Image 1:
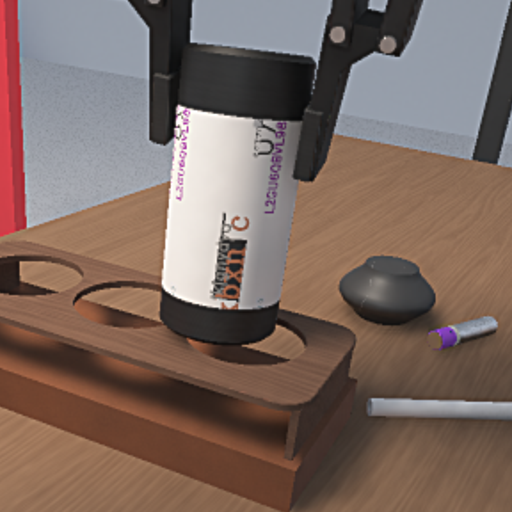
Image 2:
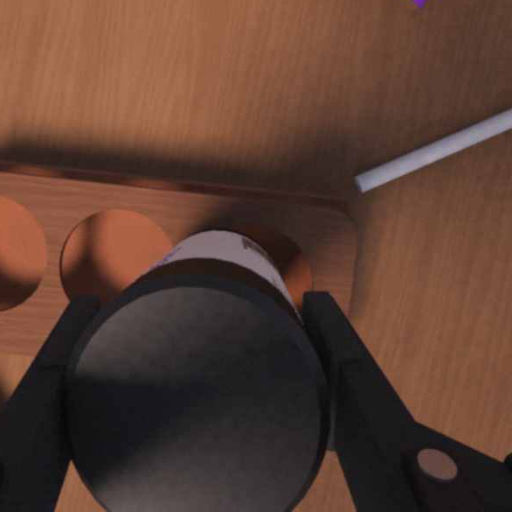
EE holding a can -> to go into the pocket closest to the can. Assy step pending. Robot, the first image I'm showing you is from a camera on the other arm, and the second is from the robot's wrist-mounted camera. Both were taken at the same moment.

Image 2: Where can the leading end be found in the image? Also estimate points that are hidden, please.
(219, 287)
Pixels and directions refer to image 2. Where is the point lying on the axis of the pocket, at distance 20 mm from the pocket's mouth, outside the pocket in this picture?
(252, 303)
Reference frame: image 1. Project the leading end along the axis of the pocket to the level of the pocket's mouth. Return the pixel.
(216, 329)
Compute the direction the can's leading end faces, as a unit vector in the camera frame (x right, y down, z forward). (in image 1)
[-0.11, 0.91, 0.40]
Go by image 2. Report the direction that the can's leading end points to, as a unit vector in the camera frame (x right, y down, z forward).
[0.07, 0.04, 1.00]
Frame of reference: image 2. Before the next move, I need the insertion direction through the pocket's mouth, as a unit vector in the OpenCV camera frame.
[0.07, -0.05, 1.00]
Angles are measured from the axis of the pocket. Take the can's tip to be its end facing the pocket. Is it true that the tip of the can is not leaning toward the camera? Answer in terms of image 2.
Yes
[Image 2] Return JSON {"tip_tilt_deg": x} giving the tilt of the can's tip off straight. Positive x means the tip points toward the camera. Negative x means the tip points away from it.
{"tip_tilt_deg": -5}
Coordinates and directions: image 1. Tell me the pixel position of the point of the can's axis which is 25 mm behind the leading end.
(224, 263)
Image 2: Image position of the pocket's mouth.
(251, 285)
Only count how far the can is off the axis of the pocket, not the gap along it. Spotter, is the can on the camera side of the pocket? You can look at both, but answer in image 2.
No
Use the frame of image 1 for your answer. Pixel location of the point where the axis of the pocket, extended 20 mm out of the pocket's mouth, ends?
(251, 288)
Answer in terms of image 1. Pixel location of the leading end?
(216, 324)
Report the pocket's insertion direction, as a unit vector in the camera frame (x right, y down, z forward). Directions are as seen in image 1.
[-0.07, 0.87, 0.48]
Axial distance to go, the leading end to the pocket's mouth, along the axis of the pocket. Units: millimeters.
2.1 mm
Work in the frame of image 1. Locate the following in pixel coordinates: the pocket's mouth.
(245, 336)
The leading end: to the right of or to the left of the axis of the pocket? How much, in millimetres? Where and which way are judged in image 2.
12.0 mm left
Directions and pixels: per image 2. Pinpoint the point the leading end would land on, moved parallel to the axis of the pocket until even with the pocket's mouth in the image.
(219, 285)
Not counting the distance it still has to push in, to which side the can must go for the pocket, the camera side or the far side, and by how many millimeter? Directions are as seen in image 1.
To the camera side, 3.0 mm.
